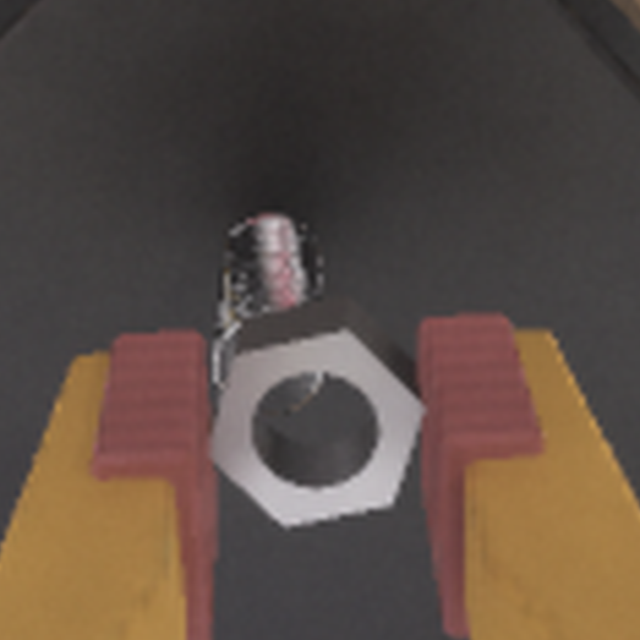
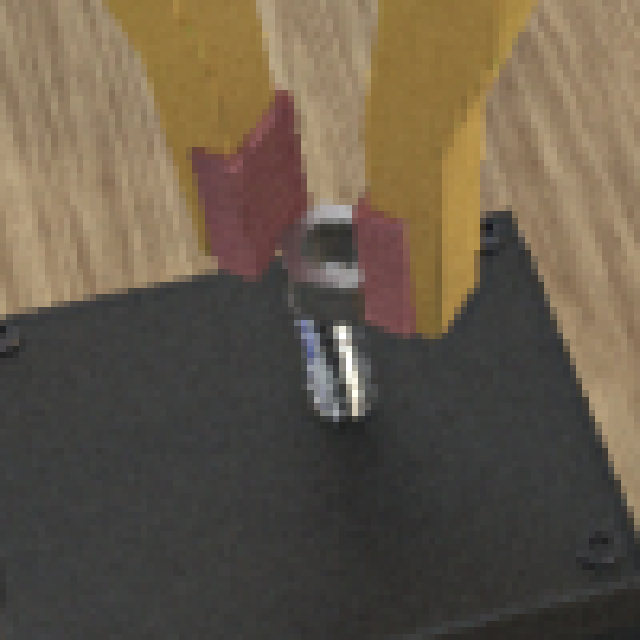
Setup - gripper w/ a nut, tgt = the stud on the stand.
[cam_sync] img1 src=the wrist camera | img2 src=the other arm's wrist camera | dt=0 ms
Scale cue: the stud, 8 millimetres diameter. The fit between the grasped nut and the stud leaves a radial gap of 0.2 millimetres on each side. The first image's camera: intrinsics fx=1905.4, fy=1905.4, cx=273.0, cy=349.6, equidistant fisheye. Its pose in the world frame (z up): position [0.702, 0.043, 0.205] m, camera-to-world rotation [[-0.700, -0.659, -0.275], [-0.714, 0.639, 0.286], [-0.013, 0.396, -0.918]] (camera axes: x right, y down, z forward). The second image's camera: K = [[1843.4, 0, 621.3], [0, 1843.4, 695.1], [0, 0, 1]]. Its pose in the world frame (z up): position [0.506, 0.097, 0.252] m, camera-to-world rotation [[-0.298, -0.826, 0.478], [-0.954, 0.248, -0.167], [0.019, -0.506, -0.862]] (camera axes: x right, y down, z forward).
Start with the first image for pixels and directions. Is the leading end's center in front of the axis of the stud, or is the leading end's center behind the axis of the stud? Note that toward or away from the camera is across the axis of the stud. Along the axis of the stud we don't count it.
behind
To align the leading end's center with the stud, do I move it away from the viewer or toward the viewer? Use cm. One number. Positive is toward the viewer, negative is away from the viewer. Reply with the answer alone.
0.1
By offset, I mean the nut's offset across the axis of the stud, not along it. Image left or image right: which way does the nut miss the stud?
Image right
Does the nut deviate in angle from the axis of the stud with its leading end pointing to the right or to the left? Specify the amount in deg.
2° right
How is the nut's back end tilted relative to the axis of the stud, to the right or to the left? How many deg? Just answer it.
2° left
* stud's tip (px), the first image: [268, 366]
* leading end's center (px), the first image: [317, 389]
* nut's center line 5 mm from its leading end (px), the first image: [315, 419]
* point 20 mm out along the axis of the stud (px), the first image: [263, 501]
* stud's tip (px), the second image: [325, 285]
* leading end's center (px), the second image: [343, 286]
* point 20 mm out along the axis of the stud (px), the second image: [303, 161]
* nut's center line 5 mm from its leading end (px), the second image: [338, 255]
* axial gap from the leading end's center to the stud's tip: 0.2 cm
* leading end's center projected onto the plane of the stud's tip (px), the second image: [345, 299]
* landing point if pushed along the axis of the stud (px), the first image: [317, 376]
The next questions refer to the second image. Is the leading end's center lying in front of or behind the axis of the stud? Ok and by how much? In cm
0.3 cm in front
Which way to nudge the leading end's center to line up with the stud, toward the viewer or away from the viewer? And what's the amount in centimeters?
0.3 cm away
